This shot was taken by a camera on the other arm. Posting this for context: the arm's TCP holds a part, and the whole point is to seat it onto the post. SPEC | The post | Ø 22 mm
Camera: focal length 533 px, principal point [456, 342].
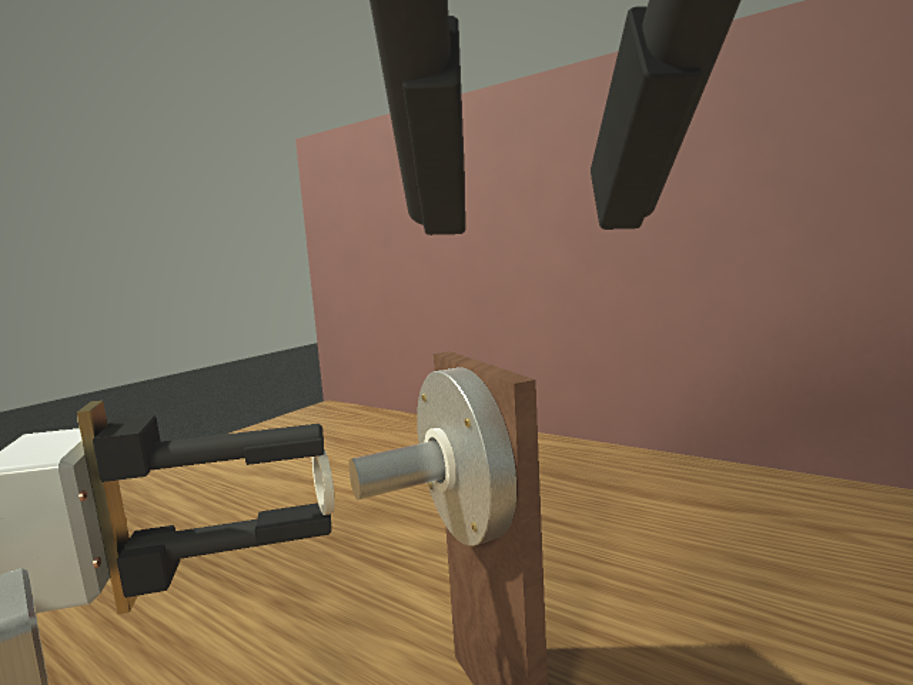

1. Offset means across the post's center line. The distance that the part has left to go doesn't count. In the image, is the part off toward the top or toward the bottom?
Top
